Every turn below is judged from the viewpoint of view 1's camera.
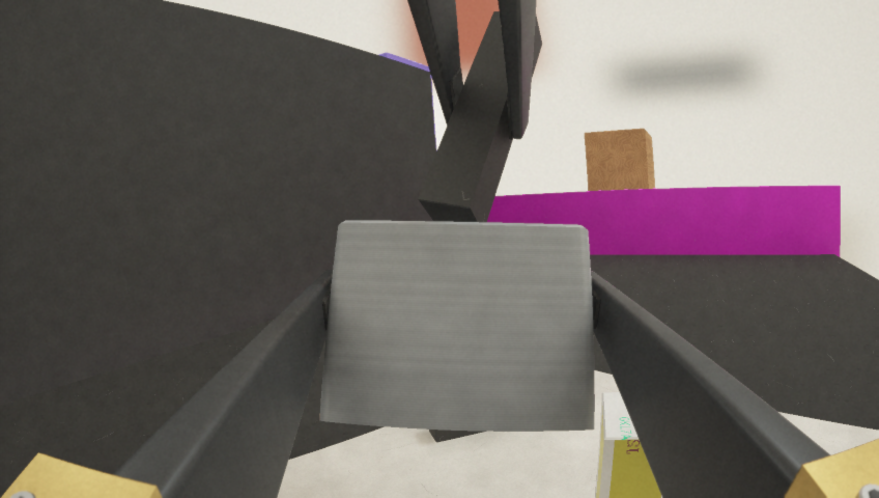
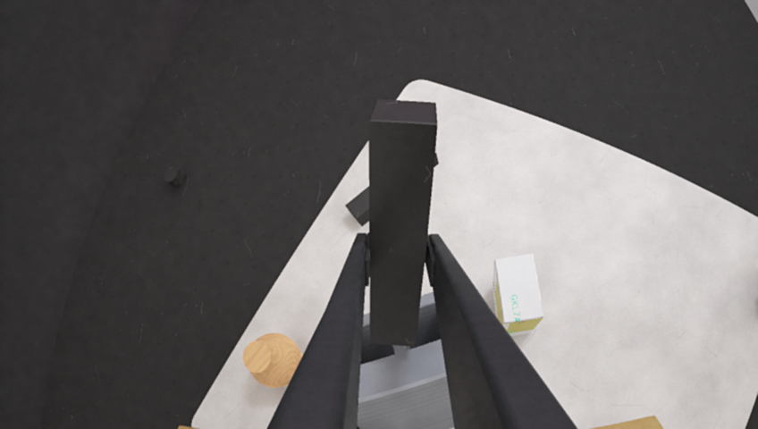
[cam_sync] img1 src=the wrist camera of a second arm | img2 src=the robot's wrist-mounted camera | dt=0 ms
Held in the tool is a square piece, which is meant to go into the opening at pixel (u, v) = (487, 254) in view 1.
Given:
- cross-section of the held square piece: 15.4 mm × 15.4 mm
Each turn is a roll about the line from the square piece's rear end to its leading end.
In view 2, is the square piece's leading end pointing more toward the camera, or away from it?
Away

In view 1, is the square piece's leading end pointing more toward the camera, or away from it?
Toward

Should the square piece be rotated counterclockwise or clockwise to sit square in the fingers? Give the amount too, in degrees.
Clockwise, 5°
